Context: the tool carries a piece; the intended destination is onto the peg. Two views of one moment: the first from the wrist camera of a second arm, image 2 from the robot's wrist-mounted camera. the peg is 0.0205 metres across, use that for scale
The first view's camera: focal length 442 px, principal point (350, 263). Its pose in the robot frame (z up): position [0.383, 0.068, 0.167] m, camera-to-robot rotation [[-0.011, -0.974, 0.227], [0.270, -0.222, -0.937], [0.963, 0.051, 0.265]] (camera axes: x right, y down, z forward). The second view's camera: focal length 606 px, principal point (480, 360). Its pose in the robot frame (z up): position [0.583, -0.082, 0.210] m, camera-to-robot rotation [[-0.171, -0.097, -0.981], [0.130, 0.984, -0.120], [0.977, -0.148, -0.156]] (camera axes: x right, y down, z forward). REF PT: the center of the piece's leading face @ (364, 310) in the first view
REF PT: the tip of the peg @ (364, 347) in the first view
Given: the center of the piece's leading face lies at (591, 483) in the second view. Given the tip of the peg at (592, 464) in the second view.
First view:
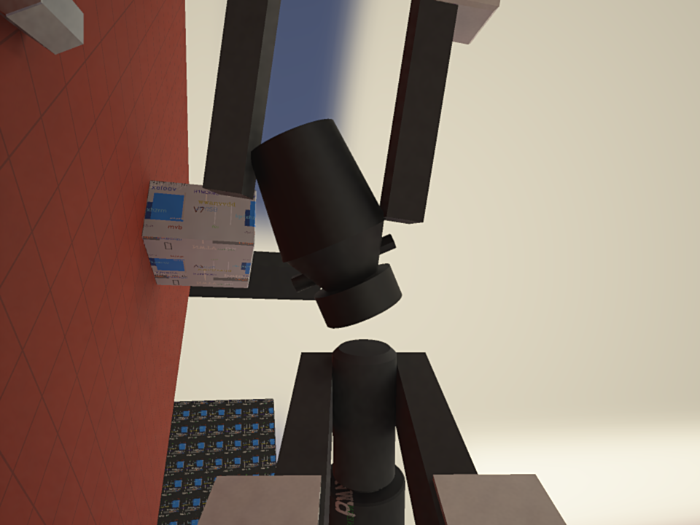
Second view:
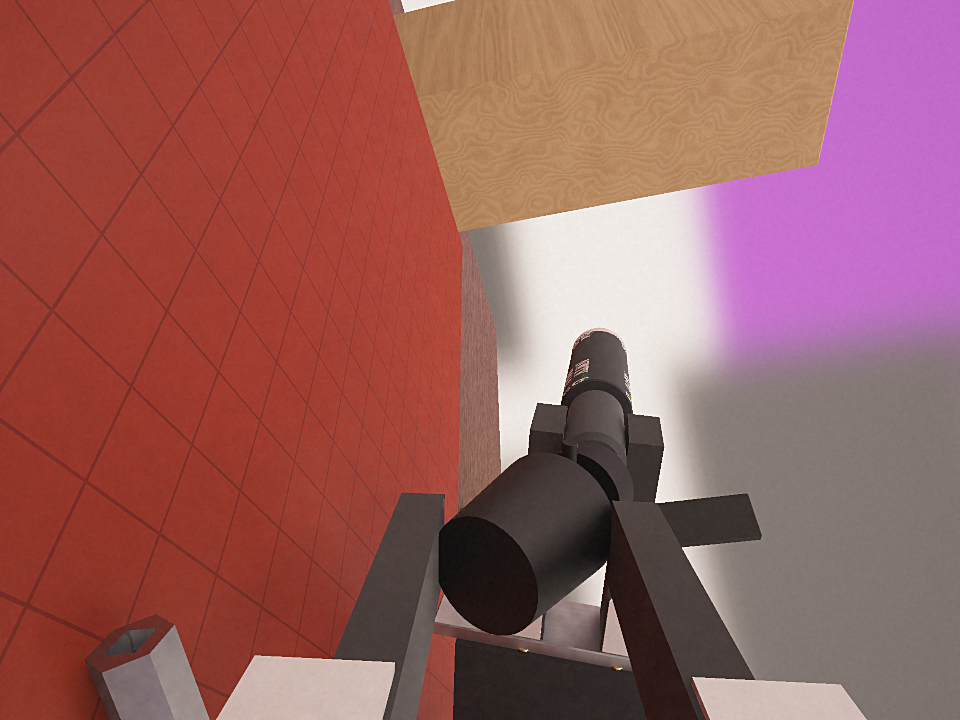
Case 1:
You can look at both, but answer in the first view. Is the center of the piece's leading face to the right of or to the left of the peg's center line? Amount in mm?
left, 0.1 mm

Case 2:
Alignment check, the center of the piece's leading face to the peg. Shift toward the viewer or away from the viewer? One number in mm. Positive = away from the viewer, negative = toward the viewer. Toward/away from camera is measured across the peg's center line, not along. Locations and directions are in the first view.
0.2

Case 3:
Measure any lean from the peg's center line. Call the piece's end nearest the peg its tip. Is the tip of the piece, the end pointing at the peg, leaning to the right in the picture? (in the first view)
Yes

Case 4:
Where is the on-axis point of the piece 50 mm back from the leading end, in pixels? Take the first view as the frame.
(300, 159)

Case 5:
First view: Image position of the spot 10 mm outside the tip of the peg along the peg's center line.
(364, 316)

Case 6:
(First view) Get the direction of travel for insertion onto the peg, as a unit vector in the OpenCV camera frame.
[0.00, 0.99, 0.14]

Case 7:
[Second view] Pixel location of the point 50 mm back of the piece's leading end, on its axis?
(499, 562)

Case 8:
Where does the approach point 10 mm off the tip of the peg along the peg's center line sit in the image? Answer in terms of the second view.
(592, 479)

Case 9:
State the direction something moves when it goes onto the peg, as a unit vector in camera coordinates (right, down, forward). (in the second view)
[0.20, -0.27, 0.94]

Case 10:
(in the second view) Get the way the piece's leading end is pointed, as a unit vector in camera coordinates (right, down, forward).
[0.56, -0.19, 0.80]

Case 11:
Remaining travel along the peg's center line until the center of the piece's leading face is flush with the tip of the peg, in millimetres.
12.2 mm

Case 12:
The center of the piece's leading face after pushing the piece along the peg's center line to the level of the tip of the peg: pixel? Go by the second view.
(592, 465)

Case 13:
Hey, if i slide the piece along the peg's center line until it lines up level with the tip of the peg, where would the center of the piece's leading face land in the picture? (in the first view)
(364, 347)
